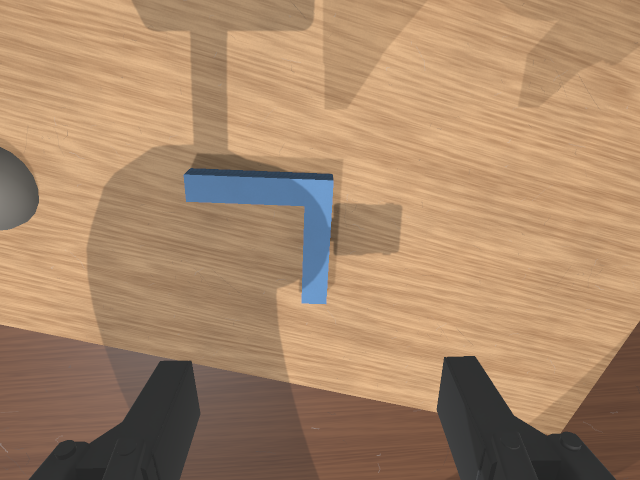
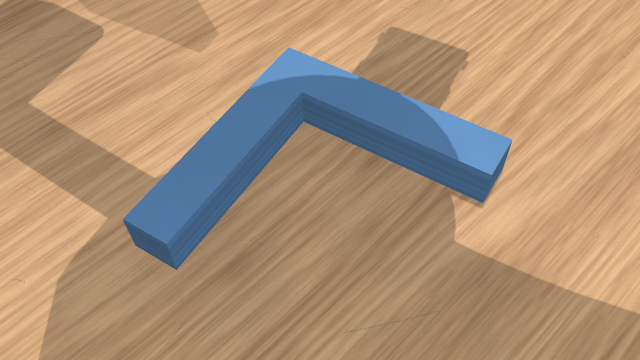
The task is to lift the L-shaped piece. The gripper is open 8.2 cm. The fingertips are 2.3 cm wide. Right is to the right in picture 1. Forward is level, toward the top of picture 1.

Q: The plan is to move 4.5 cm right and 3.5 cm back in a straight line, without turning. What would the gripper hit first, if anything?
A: Nothing
